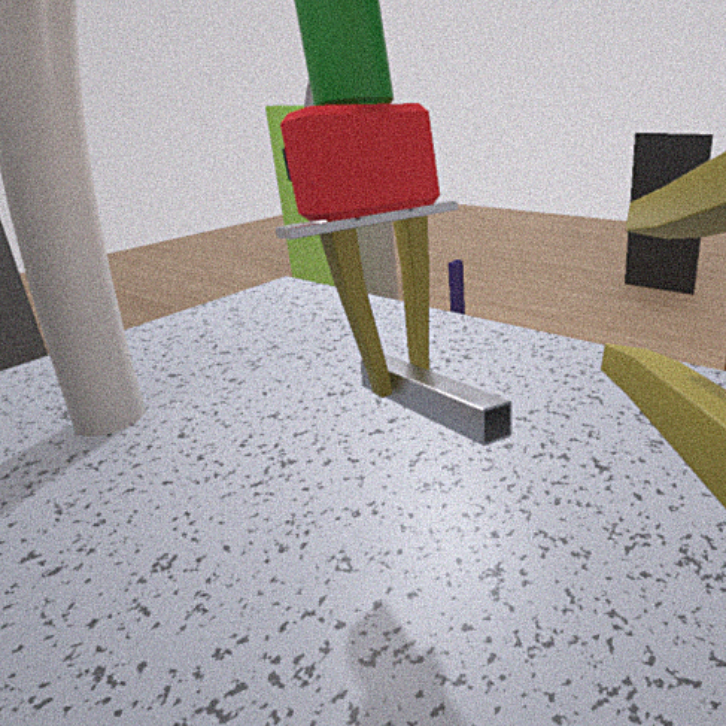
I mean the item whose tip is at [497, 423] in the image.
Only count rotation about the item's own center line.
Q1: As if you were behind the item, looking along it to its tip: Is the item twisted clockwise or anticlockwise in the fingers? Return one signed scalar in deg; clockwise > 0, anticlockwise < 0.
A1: -8

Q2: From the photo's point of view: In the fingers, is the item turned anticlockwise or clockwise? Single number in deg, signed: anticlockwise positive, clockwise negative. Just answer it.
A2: -8

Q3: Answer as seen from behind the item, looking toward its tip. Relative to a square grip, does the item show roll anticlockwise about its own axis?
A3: Yes
